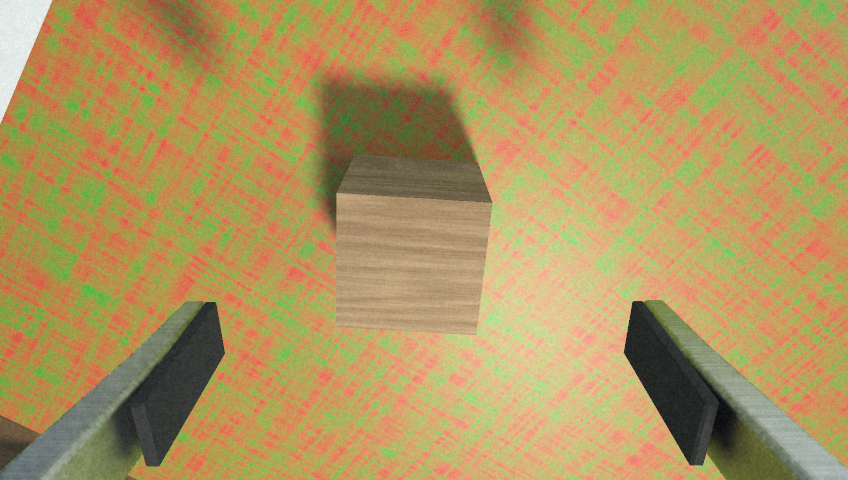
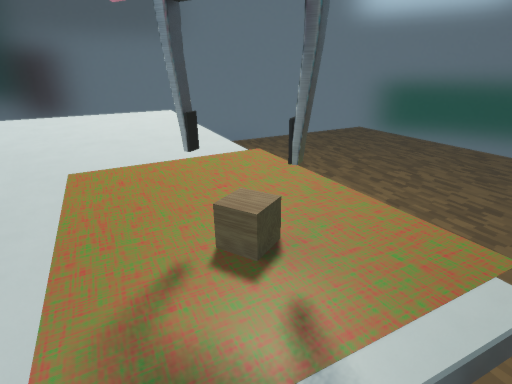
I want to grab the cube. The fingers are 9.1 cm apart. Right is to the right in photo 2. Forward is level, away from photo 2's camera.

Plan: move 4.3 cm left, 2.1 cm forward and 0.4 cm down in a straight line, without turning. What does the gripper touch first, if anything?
Nothing
